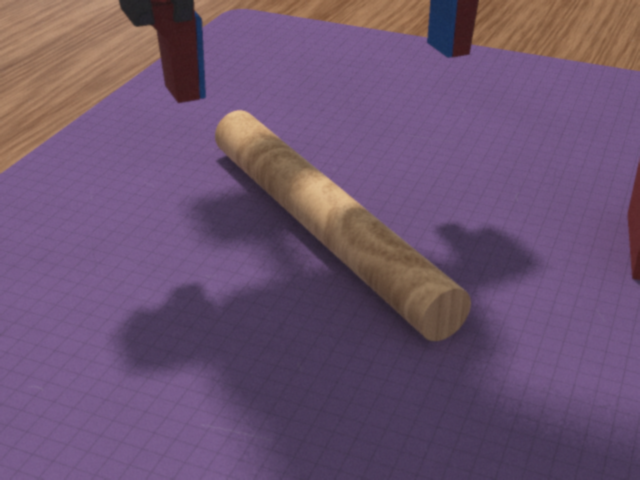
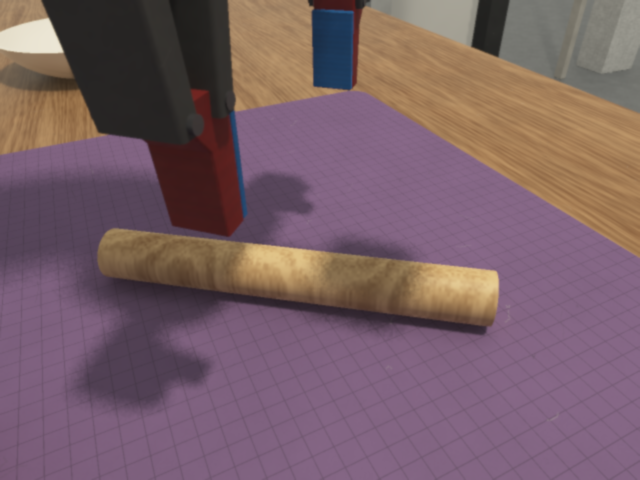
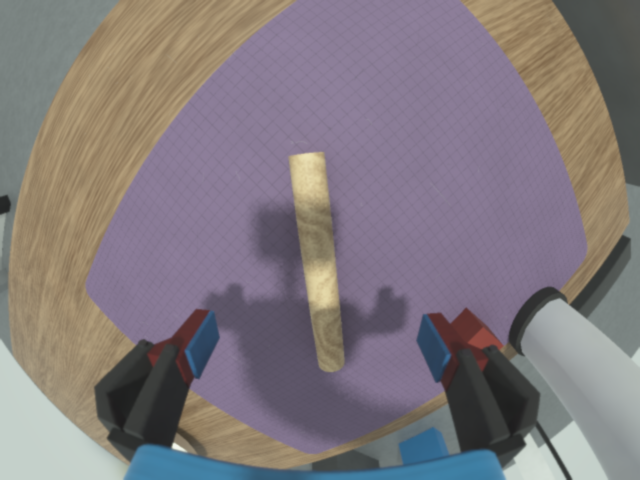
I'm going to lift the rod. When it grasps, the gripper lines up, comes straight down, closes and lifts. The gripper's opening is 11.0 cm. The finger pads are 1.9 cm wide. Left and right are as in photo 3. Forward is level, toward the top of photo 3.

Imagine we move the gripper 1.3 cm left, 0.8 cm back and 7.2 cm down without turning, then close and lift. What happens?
It's held firmly, and lifts cleanly.

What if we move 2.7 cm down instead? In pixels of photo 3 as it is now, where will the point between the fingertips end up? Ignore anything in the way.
[318, 303]

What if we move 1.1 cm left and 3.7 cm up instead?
[290, 383]

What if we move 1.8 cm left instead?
[283, 329]

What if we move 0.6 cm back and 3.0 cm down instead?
[318, 308]
